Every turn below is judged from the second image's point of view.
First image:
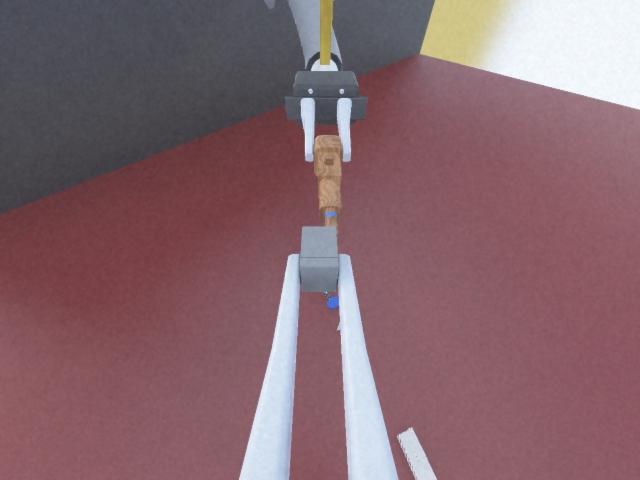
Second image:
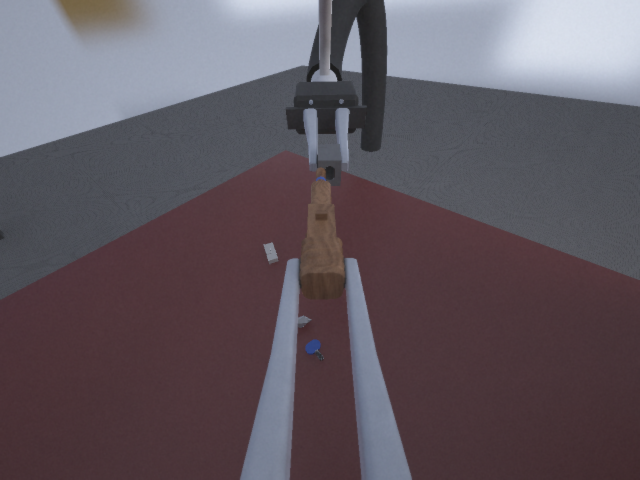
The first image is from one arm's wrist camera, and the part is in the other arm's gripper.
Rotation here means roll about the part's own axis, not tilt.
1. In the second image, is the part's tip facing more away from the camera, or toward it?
away
